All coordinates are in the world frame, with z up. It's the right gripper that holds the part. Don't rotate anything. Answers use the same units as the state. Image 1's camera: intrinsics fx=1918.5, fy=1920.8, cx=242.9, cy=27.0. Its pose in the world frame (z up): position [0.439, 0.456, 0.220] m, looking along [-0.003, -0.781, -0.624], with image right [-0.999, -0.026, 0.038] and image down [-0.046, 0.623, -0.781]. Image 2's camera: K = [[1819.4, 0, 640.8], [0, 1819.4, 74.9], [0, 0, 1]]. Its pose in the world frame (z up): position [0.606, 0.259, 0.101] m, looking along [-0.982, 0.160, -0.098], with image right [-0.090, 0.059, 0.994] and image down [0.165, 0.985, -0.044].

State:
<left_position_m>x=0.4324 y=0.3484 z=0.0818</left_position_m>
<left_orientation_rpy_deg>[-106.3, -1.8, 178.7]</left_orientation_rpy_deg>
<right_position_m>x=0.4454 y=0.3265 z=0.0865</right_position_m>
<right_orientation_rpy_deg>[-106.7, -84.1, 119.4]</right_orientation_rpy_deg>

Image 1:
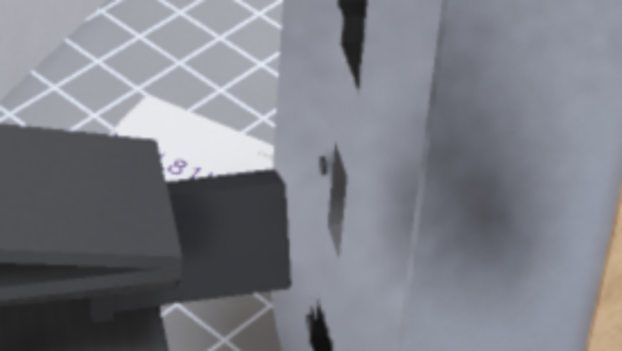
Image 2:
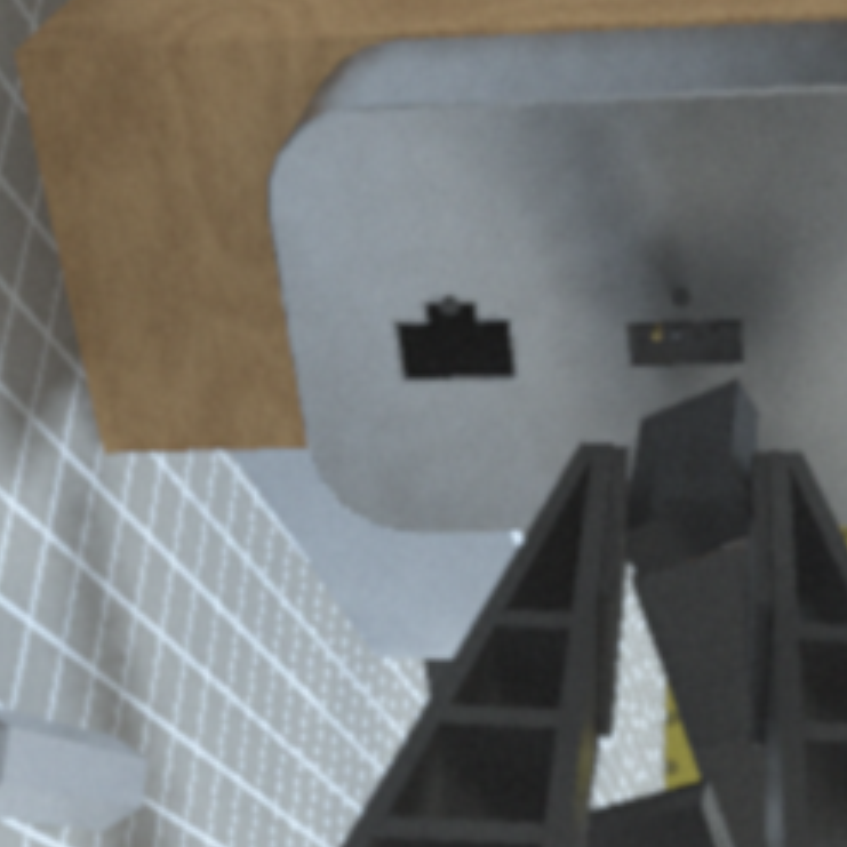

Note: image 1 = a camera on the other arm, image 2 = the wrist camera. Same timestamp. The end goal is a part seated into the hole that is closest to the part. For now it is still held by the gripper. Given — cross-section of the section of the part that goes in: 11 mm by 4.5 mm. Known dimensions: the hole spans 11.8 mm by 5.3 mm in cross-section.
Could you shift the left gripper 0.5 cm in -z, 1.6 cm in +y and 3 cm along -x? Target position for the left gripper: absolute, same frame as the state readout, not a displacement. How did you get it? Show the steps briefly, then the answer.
Now at x=0.4324 y=0.3484 z=0.0818
Move by x=-0.0300 y=0.0160 z=-0.0050
x: 0.4324 - 0.0300 = 0.4024
y: 0.3484 + 0.0160 = 0.3644
z: 0.0818 - 0.0050 = 0.0768
So: x=0.4024 y=0.3644 z=0.0768
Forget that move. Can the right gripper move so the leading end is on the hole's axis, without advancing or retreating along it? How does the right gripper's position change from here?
x=0.0009 y=-0.0042 z=-0.0015
